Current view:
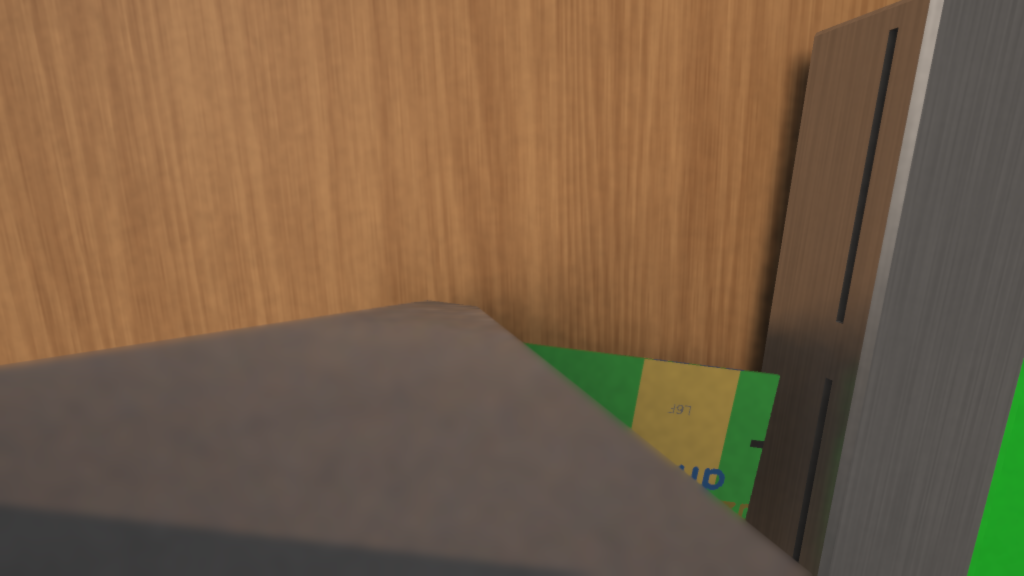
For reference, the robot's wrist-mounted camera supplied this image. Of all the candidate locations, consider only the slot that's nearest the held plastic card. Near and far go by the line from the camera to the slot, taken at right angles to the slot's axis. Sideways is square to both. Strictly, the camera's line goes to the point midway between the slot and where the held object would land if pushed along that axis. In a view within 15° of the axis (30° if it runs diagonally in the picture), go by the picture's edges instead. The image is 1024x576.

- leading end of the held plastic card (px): (751, 491)
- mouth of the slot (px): (806, 499)
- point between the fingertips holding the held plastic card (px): (436, 443)
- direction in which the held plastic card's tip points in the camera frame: [0.99, 0.12, 0.01]
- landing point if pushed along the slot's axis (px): (795, 489)
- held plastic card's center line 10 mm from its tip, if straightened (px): (709, 492)

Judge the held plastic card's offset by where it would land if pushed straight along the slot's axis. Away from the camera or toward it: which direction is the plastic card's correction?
Toward the camera.

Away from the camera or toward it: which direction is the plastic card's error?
Away from the camera.

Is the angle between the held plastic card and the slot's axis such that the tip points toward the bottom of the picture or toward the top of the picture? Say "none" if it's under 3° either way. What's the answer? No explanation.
down

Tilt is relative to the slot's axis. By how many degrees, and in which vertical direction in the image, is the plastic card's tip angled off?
9° down

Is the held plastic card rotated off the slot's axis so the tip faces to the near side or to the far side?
near side
